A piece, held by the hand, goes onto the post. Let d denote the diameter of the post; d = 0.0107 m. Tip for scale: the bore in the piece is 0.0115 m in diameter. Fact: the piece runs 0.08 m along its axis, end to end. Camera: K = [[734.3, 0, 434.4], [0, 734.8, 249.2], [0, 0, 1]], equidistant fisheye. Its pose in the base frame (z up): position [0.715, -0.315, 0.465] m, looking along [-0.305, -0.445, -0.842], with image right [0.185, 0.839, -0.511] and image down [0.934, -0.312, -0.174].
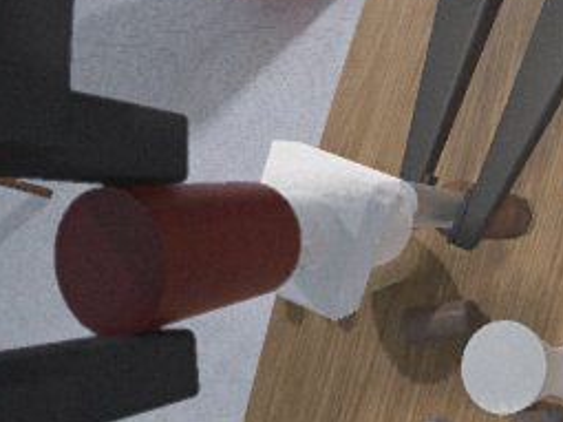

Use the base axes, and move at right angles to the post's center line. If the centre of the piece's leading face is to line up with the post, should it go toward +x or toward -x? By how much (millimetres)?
-x, 3.7 mm
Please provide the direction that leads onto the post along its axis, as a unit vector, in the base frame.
[-0.25, -0.15, -0.96]
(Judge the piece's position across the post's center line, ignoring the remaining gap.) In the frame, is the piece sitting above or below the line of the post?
Below
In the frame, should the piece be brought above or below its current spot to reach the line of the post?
Above
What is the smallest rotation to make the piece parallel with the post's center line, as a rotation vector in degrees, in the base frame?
[1, -5, 1]
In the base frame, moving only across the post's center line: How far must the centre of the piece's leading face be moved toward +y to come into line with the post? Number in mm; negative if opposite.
1.3
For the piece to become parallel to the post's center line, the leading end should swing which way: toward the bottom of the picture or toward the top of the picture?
down
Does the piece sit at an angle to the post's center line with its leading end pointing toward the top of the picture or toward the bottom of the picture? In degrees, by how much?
up, 4 deg
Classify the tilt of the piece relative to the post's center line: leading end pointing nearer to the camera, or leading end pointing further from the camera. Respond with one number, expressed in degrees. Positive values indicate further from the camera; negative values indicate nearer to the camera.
3
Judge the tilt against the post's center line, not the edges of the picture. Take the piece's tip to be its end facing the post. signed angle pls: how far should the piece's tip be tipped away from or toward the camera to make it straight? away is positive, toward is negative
-3°
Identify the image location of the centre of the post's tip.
(395, 203)
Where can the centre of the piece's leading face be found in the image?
(368, 219)
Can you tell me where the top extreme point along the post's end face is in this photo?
(397, 179)
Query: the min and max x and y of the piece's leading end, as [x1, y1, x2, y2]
[326, 172, 412, 265]
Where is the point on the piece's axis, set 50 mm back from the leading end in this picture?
(244, 239)
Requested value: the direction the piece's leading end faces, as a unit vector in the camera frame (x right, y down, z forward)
[0.28, -0.10, 0.96]
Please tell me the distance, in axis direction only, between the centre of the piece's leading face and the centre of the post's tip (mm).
15.3 mm
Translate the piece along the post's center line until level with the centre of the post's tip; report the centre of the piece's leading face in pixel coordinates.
(395, 220)
